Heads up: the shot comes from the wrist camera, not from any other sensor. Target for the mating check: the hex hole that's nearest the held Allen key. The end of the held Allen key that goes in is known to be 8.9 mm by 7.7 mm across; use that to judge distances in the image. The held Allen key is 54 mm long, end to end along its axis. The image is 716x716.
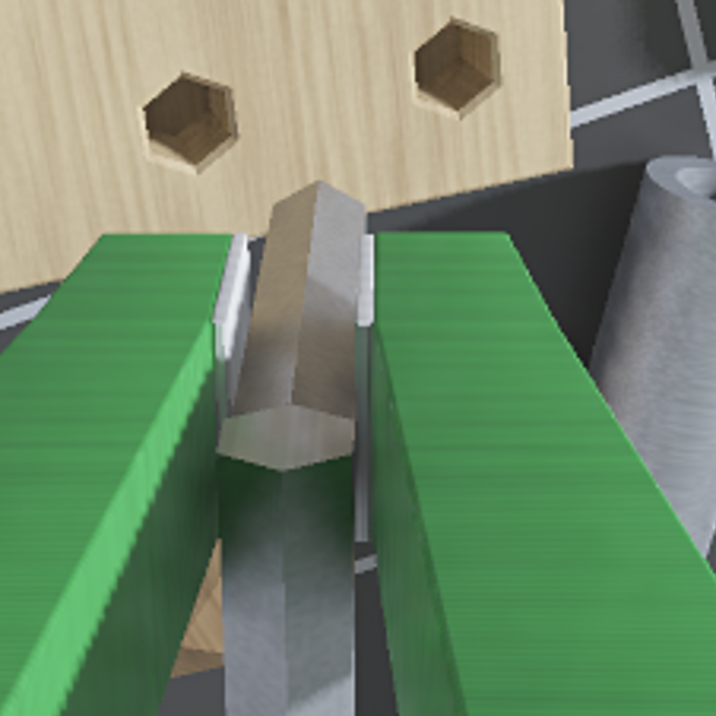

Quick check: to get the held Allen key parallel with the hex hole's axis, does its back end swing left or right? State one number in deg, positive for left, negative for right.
-17.5
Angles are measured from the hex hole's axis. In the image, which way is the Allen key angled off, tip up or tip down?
Tip down
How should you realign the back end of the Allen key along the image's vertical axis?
Tilt it down
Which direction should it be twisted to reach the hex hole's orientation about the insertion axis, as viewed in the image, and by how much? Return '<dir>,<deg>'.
counterclockwise,6.6
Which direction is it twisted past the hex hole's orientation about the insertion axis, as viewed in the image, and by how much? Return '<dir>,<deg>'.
clockwise,6.6
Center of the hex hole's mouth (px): [188, 124]
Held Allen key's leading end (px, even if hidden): [319, 228]
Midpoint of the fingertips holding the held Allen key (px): [305, 335]
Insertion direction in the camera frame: [-0.26, -0.41, 0.87]
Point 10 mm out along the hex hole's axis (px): [210, 155]
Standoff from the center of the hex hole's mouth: 29.8 mm
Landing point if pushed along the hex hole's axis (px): [239, 123]
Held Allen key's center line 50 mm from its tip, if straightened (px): [541, 516]
